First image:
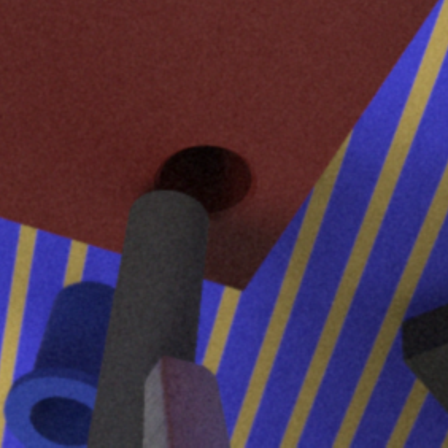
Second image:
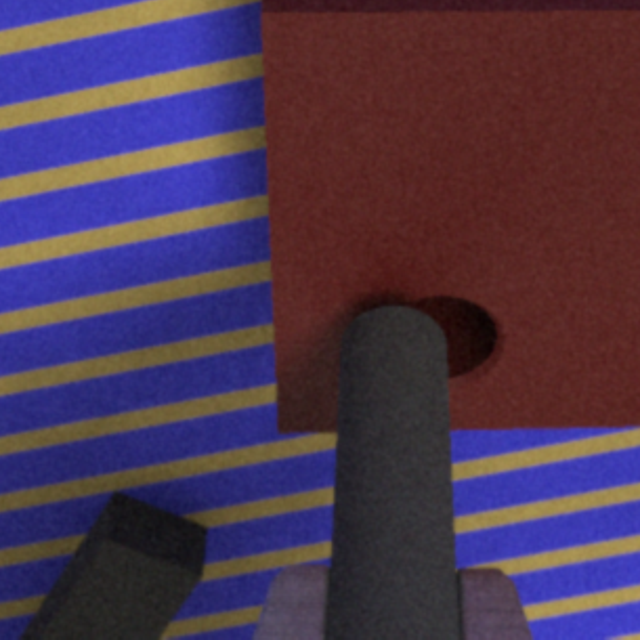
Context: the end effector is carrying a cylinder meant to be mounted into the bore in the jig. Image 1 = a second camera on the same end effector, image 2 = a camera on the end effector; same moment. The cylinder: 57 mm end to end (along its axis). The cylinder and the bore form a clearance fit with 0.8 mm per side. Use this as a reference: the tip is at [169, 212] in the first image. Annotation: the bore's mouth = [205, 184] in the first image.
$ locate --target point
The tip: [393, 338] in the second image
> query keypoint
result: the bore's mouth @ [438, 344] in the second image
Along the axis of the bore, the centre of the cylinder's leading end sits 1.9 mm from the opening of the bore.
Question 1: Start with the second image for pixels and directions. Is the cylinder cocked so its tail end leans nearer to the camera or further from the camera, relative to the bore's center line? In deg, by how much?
Nearer, 5°

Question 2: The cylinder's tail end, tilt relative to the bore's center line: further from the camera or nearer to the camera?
Nearer

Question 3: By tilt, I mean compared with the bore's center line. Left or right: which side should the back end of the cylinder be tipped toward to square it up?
Right

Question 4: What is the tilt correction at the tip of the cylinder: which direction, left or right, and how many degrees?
Left, 2°

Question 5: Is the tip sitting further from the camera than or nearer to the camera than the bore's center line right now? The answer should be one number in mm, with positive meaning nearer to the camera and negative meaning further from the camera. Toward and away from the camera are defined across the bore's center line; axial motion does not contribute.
3

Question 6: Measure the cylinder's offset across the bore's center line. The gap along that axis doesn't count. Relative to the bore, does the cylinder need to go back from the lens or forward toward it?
Back from the lens, 3 mm.

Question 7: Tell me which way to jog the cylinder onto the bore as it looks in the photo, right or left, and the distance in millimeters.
Right, 4 millimeters

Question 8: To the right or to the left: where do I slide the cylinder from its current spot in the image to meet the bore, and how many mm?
To the right, 4 mm
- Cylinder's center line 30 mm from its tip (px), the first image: [140, 422]
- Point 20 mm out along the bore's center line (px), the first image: [208, 311]
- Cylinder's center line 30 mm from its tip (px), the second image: [393, 599]
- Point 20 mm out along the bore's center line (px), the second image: [452, 515]
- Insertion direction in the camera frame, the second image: [-0.04, -0.56, 0.83]
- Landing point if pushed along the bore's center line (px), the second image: [392, 323]
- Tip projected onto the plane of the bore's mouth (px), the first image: [169, 201]
